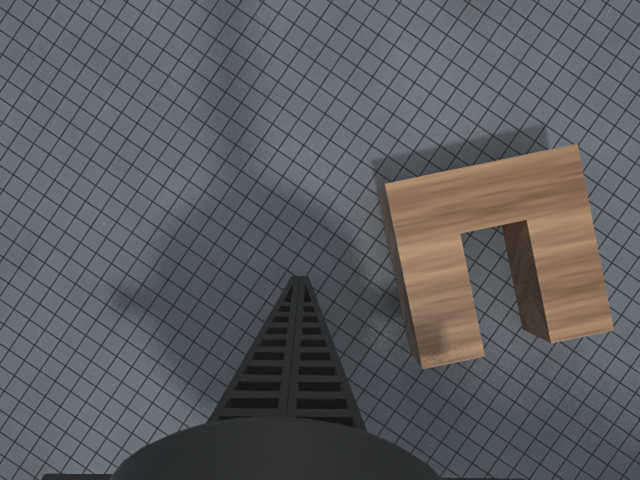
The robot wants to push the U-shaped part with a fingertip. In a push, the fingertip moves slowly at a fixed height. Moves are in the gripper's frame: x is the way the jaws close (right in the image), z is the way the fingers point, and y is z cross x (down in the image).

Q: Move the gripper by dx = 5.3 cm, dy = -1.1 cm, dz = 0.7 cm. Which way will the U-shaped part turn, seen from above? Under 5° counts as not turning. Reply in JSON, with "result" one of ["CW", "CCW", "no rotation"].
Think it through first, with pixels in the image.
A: The push goes from (300, 286) to (424, 257).
In the image, it goes mostly right.
The center of mass is at (485, 246).
The push's line passes through the center of mass.
Pushing right, through the center of mass, slides it with almost no turn.
Answer: {"result": "no rotation"}
